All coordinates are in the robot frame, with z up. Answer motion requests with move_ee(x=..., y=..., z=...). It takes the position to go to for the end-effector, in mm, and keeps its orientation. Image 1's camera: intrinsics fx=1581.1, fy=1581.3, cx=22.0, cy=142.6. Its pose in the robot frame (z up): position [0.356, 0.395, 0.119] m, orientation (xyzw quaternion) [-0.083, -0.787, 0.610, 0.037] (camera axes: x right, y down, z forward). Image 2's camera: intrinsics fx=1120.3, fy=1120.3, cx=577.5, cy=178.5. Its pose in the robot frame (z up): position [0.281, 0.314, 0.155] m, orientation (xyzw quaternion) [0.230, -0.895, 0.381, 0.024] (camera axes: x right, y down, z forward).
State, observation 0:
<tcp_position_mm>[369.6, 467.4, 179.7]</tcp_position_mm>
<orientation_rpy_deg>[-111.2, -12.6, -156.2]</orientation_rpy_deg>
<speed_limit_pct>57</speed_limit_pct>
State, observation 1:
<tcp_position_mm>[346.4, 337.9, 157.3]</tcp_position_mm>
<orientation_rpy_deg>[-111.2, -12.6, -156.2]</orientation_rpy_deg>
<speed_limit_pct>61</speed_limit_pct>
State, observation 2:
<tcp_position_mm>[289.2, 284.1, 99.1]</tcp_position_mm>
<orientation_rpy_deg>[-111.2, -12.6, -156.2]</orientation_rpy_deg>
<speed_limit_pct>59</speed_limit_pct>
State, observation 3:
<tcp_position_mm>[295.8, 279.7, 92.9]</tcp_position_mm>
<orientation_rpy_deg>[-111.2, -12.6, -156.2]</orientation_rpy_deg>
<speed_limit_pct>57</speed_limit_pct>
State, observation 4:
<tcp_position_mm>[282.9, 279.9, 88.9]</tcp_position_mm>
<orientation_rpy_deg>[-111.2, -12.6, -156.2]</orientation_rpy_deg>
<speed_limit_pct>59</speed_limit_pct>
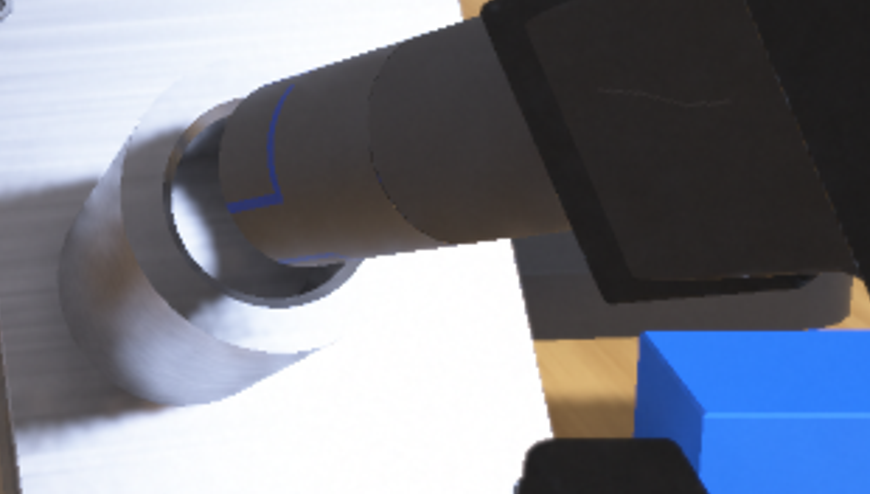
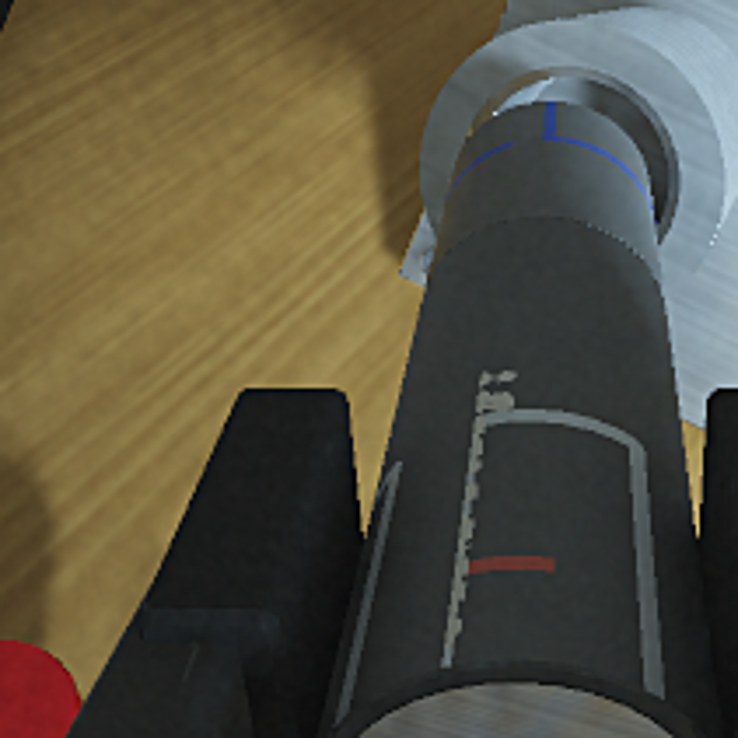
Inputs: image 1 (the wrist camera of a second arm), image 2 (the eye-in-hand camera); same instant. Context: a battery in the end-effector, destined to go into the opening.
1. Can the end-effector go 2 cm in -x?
move_ee(x=262.9, y=279.9, z=88.9)
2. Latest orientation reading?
[-111.2, -12.6, -156.2]
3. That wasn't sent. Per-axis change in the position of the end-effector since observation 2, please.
[-6.3, -4.2, -10.2]
